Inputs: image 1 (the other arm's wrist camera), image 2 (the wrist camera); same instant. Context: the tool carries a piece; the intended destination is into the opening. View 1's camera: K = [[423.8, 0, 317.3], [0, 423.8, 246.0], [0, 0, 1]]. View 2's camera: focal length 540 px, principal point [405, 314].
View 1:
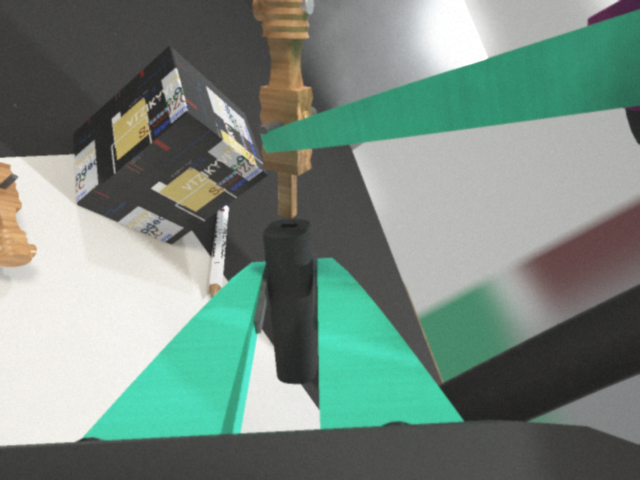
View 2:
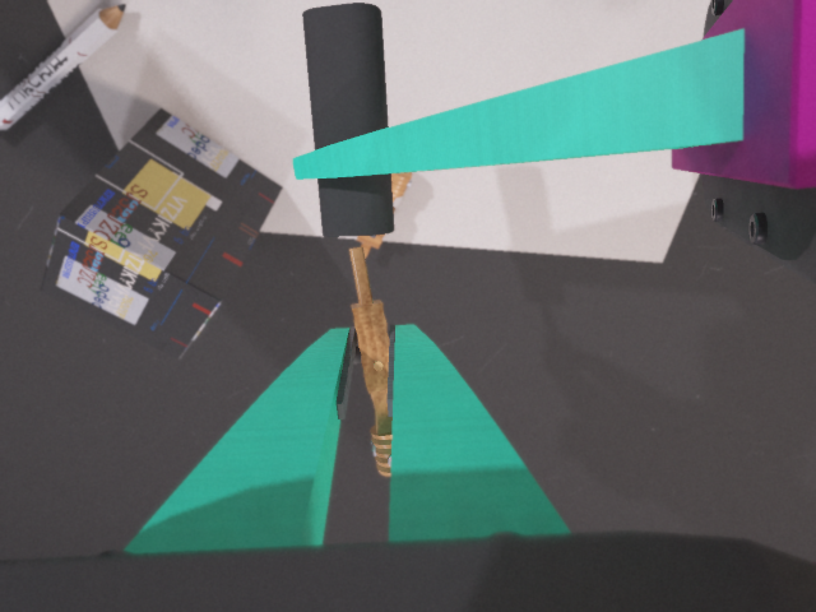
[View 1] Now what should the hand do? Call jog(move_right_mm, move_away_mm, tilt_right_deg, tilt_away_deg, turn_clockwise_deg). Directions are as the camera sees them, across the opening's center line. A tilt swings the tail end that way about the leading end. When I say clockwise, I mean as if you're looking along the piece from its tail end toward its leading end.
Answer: jog(0.2, 0.7, -3, 9, -19)

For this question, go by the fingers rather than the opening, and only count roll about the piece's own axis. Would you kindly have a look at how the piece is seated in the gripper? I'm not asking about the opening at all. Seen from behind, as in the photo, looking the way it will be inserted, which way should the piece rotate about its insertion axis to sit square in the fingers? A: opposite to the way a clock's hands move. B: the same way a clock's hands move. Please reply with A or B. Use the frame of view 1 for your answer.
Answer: A

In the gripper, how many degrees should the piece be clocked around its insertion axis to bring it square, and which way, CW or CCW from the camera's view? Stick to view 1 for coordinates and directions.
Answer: 8° CCW
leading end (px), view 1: [287, 215]
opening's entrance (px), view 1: [289, 225]
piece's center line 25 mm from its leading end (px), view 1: [286, 123]
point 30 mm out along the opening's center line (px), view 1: [280, 114]
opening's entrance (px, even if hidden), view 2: [352, 233]
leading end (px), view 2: [356, 247]
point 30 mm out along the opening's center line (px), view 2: [361, 355]
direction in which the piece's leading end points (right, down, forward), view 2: [-0.17, -0.98, -0.13]
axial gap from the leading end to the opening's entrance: 3.3 mm
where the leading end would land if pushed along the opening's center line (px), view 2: [355, 233]
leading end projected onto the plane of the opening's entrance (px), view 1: [288, 226]
